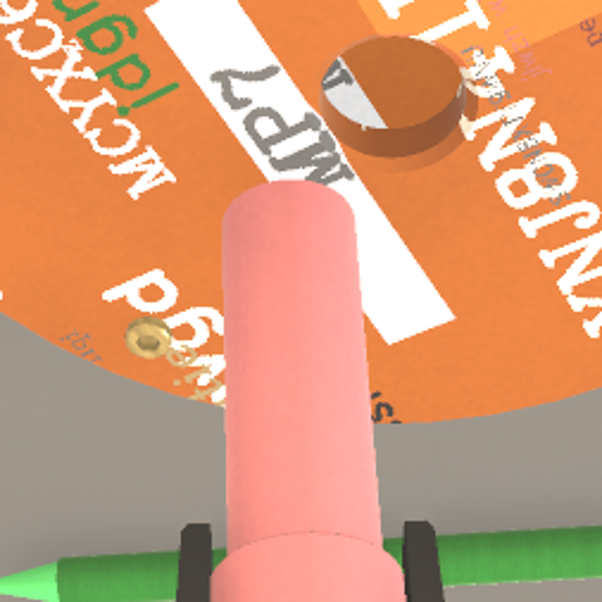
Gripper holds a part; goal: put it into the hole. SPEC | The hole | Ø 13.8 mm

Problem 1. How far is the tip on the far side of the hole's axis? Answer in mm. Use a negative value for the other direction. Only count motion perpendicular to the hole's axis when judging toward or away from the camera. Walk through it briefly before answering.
Tip at (288, 224), hole at (392, 105)
Gap along the axis ≈ 8.2 mm
Pushed straight in, it lands at (290, 171)
Its miss has a component of 65.6 px away from the camera
Scale that way ≈ 8.53 px/mm
Offset = 65.6 / 8.53 = 7.7 mm
Final answer: 7.7
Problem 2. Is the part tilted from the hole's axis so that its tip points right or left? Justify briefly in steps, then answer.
Tip at (288, 224)
30 mm back along its center line: (302, 497)
If it were straight, that would be at (280, 460)
The difference has a component of 20.6 px right
At about 12.33 px/mm, that's 20.6 / 12.33 = 1.7 mm
Its rear end leans asin(1.7 / 30) = 3° that way, so its tip points left
Final answer: Left
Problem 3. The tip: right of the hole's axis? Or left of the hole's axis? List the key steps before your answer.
Tip at (288, 224), hole at (392, 105)
Gap along the axis ≈ 8.2 mm
Pushed straight in, it lands at (290, 171)
Its miss has a component of 102.3 px left
Scale that way ≈ 10.53 px/mm
Offset = 102.3 / 10.53 = 9.7 mm
Final answer: Left
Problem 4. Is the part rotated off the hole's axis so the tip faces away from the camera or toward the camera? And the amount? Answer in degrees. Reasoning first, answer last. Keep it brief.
Tip at (288, 224)
30 mm back along its center line: (302, 497)
If it were straight, that would be at (280, 460)
The difference has a component of 41.2 px away from the camera
At about 8.38 px/mm, that's 41.2 / 8.38 = 4.9 mm
Its rear end leans asin(4.9 / 30) = 9° that way, so its tip points toward the camera
Final answer: Toward, 9°
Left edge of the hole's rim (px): (318, 105)
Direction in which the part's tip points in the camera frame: [-0.01, -0.78, 0.63]
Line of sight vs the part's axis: 48°
